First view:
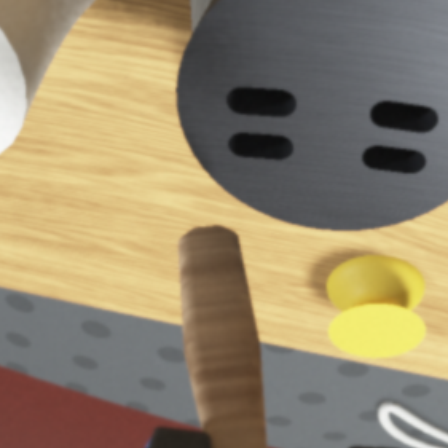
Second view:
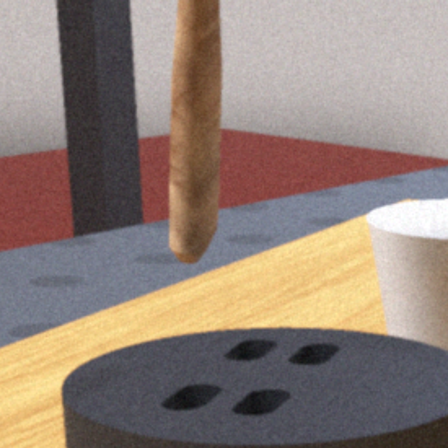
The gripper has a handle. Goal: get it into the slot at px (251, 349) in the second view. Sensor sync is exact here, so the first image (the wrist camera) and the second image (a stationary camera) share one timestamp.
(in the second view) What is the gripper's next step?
Swing the handle's rear end 3.8° to the left and 17.4° away from the viewer, pivoting on its leading end. Shift the handle 10.6 mm to the right and 15.9 mm toward the viewer. Then slide it straight in.
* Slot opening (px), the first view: (260, 146)
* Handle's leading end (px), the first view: (207, 232)
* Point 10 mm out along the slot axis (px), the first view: (255, 171)
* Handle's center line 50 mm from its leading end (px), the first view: (230, 399)
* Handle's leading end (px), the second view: (193, 253)
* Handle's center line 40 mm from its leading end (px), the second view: (197, 66)
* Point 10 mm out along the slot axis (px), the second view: (249, 300)
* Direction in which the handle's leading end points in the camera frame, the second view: [-0.15, 0.79, 0.59]
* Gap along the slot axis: 16.1 mm
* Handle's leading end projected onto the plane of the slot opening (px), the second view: (197, 330)
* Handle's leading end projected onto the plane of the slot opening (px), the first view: (218, 189)
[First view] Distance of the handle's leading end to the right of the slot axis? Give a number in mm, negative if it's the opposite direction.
-8.1
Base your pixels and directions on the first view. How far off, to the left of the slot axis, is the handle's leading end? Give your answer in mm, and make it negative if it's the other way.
8.1
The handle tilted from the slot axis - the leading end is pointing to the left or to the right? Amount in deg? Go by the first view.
Left, 12.8°
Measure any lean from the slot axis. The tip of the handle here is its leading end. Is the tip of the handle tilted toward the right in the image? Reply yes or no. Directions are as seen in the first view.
no
